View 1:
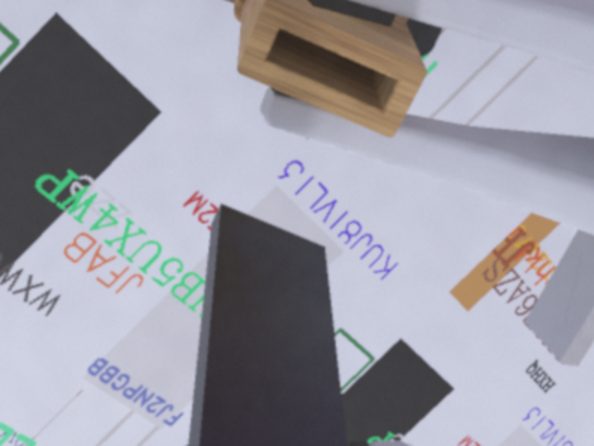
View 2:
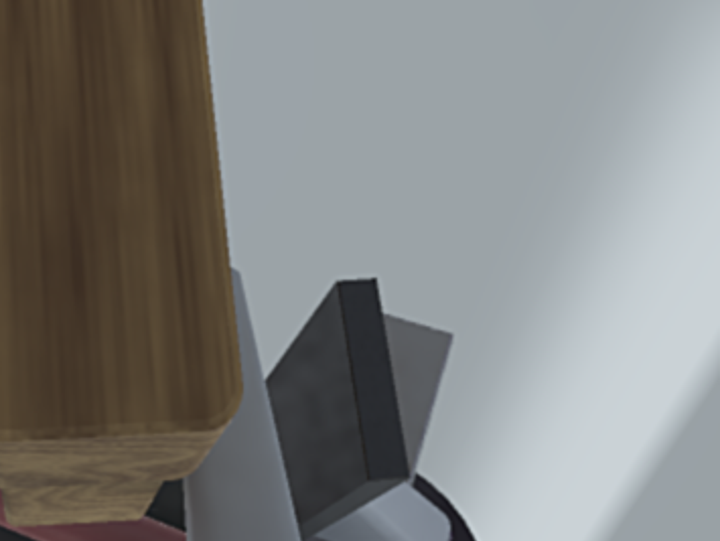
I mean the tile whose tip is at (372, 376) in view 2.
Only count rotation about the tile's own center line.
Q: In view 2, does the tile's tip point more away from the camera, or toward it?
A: toward
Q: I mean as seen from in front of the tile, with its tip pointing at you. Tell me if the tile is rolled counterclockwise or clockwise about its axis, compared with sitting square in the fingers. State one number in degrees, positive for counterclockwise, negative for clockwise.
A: +26
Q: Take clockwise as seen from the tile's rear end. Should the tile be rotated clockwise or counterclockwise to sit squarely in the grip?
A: counterclockwise
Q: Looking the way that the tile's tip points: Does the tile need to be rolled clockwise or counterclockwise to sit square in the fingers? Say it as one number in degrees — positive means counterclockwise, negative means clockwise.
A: +26
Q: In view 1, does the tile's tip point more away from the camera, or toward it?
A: away
